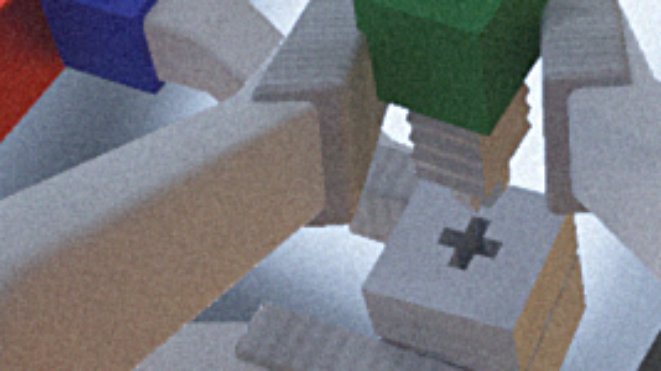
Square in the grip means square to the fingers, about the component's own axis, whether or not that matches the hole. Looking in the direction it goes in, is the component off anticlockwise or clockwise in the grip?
clockwise
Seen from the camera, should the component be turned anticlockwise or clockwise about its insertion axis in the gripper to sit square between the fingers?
Anticlockwise
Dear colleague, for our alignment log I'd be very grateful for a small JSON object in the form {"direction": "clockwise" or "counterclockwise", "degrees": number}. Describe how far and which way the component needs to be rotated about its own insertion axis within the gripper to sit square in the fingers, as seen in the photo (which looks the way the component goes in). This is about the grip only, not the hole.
{"direction": "counterclockwise", "degrees": 26}
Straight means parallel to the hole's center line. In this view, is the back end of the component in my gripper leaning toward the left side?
No
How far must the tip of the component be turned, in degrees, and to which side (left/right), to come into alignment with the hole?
3 degrees, right
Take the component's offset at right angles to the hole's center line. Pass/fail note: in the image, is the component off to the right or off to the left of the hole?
Off to the right
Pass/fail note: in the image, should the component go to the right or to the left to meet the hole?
To the left
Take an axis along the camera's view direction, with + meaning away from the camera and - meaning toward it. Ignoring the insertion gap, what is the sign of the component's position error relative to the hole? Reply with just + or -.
-
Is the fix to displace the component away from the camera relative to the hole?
Yes
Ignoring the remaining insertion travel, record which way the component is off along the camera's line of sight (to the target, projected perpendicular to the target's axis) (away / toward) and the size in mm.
Toward, 4.6 mm
